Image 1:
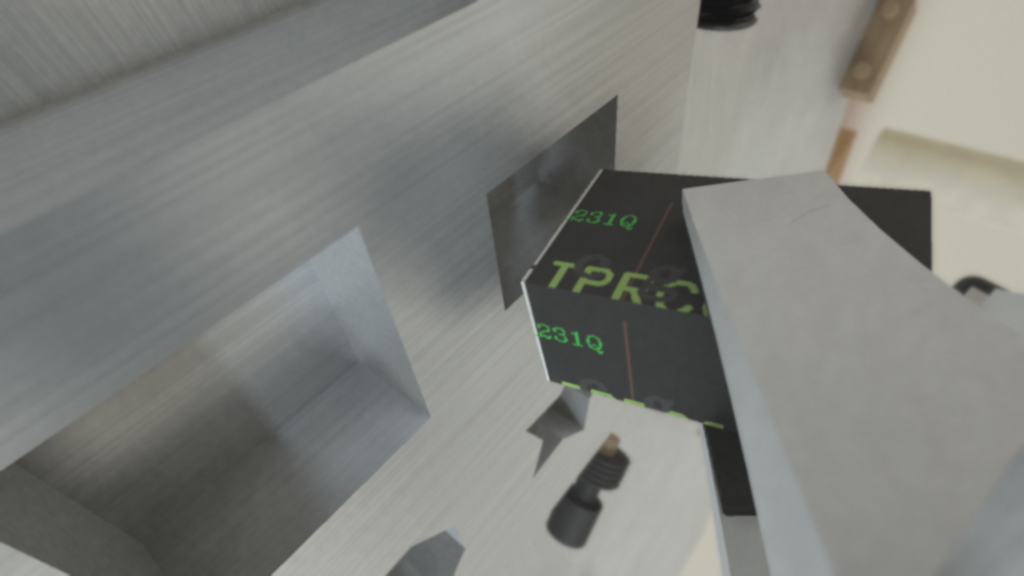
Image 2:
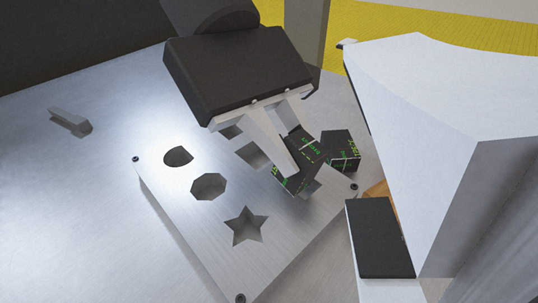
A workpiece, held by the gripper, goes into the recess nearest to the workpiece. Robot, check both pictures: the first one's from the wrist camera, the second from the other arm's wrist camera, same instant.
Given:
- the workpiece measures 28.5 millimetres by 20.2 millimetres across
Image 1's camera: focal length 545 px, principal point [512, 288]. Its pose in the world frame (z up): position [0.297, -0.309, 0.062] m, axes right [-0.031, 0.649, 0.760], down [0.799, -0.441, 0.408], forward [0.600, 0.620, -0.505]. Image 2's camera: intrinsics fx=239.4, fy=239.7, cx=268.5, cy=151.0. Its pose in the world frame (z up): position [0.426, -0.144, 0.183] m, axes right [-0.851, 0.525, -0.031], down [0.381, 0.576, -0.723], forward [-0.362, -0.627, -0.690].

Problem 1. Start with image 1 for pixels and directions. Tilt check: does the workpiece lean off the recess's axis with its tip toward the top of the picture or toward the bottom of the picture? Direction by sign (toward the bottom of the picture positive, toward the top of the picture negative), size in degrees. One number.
15
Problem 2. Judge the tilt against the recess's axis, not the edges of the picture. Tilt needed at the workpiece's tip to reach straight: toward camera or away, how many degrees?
Away, 3°
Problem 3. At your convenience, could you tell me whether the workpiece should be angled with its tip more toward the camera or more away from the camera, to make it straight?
Away
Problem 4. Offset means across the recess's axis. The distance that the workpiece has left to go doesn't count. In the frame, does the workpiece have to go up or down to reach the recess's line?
It has to go up in the frame.
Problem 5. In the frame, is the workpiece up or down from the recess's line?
It's down from the line in the frame.
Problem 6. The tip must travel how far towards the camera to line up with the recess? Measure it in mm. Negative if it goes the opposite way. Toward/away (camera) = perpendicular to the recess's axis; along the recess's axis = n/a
2.4
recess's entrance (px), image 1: [561, 203]
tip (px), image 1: [573, 271]
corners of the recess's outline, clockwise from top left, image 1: [486, 194], [617, 94], [612, 209], [504, 311]
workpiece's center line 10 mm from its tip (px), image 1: [634, 282]
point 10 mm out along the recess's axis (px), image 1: [615, 225]
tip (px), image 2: [289, 179]
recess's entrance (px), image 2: [300, 181]
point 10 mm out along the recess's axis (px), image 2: [300, 174]
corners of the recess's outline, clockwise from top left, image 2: [278, 179], [295, 165], [322, 184], [305, 200]
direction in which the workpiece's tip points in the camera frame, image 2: [-0.22, 0.66, 0.72]
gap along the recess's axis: 5.8 mm
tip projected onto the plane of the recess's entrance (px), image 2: [289, 183]
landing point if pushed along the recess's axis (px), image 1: [544, 258]
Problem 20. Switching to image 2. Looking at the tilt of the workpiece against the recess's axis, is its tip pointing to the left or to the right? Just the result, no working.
left
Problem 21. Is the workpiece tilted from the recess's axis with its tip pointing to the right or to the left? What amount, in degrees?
left, 15°
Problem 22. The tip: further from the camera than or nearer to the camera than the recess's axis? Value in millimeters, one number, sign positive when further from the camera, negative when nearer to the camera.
-3.0
